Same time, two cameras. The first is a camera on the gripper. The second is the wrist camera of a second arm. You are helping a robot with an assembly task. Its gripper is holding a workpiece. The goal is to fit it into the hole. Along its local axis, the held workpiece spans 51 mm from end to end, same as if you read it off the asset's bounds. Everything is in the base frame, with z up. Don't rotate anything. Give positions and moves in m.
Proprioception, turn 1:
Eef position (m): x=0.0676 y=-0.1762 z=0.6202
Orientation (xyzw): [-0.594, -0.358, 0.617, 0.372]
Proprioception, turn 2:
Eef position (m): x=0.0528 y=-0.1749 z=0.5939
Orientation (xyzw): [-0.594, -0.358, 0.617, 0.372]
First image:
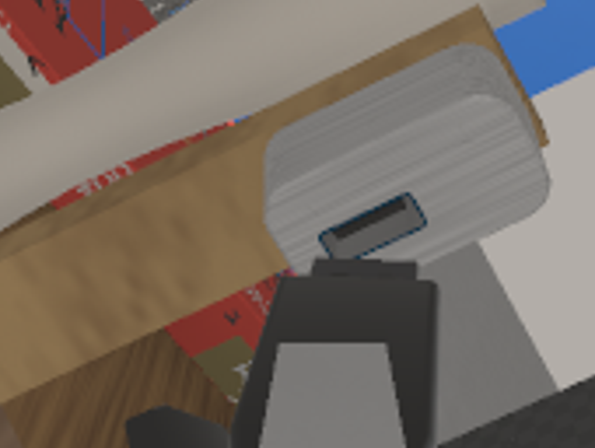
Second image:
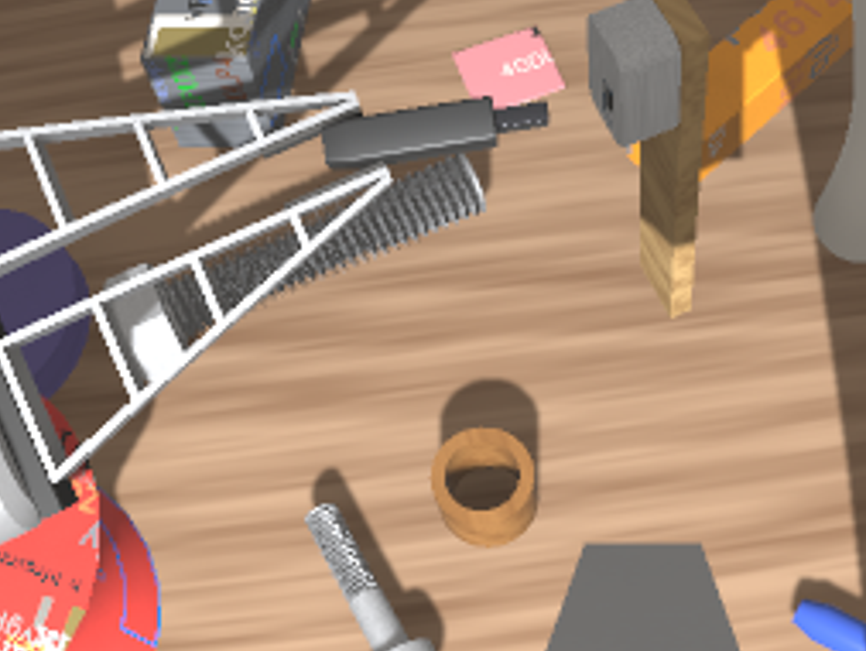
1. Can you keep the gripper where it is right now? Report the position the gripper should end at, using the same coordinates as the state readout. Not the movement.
x=0.0528 y=-0.1749 z=0.5939
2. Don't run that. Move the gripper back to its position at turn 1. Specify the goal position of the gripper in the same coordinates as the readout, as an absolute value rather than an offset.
x=0.0676 y=-0.1762 z=0.6202
